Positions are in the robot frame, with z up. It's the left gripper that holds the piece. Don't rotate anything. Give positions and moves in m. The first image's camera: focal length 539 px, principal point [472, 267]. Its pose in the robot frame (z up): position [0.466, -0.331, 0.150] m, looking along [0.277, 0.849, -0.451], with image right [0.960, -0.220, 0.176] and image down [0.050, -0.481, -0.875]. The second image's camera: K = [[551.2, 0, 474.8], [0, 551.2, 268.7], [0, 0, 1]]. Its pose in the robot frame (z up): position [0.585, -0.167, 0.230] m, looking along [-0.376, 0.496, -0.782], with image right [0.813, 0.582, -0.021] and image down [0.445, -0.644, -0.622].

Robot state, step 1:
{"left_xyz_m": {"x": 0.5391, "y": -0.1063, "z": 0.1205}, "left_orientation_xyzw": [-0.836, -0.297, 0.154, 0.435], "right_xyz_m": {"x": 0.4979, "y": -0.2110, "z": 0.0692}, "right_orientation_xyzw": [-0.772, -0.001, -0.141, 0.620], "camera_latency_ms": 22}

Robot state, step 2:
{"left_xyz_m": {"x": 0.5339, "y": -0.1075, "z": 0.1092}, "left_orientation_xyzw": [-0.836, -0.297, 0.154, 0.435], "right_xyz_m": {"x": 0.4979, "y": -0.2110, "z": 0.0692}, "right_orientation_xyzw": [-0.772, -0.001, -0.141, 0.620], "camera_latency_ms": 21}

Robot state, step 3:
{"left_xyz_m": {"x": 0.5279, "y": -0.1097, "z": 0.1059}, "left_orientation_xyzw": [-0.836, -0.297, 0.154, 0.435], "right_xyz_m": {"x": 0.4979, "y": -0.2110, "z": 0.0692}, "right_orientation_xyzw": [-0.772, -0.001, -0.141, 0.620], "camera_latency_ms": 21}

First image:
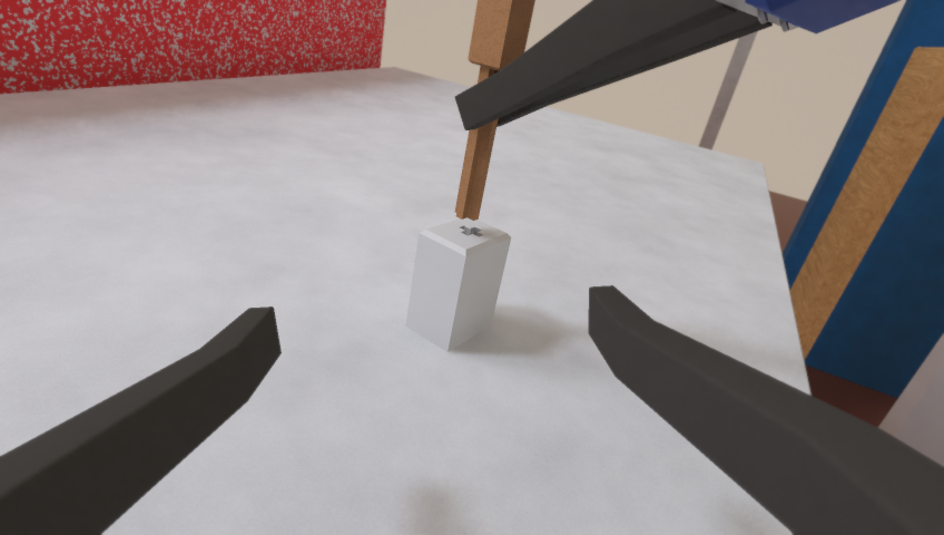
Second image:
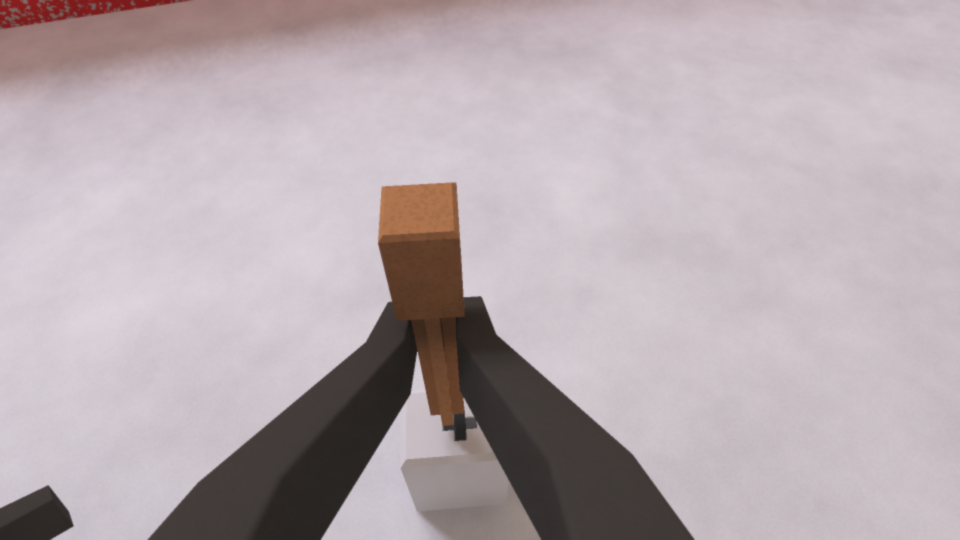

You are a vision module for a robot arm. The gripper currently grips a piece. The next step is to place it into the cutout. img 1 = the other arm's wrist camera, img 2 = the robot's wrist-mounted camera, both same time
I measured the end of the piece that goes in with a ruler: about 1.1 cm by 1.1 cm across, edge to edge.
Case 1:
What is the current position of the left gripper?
{"x": 0.5279, "y": -0.1097, "z": 0.1059}
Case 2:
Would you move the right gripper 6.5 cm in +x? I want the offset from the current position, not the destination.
{"x": 0.0650, "y": 0.0000, "z": 0.0000}
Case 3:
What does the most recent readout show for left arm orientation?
[-0.836, -0.297, 0.154, 0.435]
